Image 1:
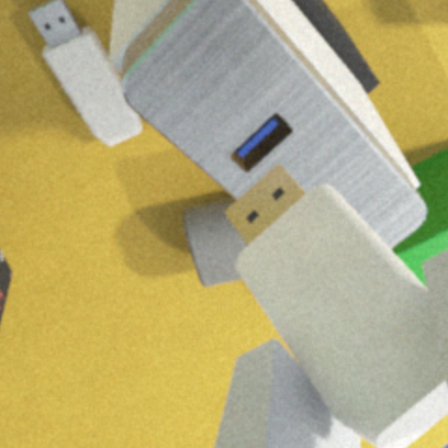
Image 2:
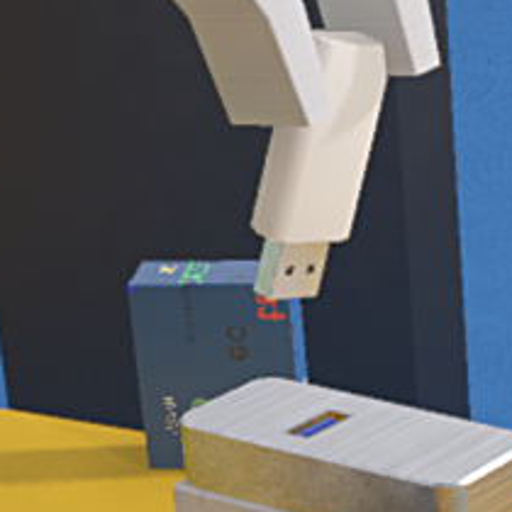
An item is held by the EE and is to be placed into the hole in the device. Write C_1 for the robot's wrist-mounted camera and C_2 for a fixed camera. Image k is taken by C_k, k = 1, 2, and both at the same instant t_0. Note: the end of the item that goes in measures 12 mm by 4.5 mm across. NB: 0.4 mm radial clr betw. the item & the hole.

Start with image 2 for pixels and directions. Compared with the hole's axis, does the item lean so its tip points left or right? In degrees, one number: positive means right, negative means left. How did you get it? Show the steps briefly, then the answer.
Tip at (285, 293)
30 mm back along its center line: (321, 141)
If it were straight, that would be at (271, 135)
The difference has a component of 49.7 px right
At about 5.65 px/mm, that's 49.7 / 5.65 = 8.8 mm
Its back end leans asin(8.8 / 30) = 17° that way, so its tip points left
So: -17
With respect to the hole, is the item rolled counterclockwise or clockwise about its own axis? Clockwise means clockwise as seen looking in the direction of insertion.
clockwise
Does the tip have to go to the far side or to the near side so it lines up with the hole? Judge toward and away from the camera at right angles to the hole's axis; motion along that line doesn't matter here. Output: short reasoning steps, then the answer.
Image 2: tip at (285, 293), hole at (318, 424)
Image 1: tip at (258, 194), hole at (261, 143)
Let g be the gap along the axis, d the offset away from image 2's camera, and s the offset to the right in image 2
s ≈ -4.0 mm
In image 2 it looks 24.6 mm out along the axis: 0.93 g + 0.37 d = 24.6
In image 1 it looks 7.5 mm out along the axis: 0.45 g - 0.84 d + 0.3 s = 7.5
Solving: g = 25.2 mm, d = 3.1 mm
So: near side
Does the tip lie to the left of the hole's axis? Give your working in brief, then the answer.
Tip at (285, 293), hole at (318, 424)
Gap along the axis ≈ 25.3 mm
Pushed straight in, it lands at (296, 419)
Its miss has a component of 21.6 px left
Scale that way ≈ 5.4 px/mm
Offset = 21.6 / 5.4 = 4.0 mm
So: yes
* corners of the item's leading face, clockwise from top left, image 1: (222, 211), (278, 161), (292, 178), (238, 226)
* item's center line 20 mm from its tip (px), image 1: (314, 266)
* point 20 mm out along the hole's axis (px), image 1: (275, 196)
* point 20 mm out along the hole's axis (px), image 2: (310, 324)
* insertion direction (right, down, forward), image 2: [-0.01, 0.91, 0.41]
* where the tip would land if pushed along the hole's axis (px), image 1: (241, 127)
